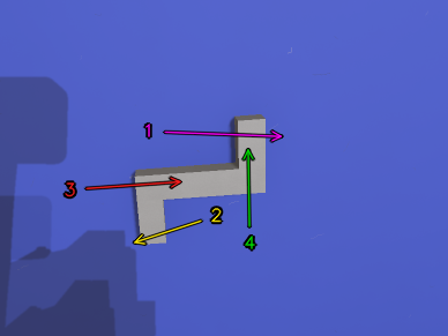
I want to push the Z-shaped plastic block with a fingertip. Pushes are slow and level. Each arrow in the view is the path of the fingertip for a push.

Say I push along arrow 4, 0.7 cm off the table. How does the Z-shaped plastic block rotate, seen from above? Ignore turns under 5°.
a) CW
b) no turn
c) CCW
c
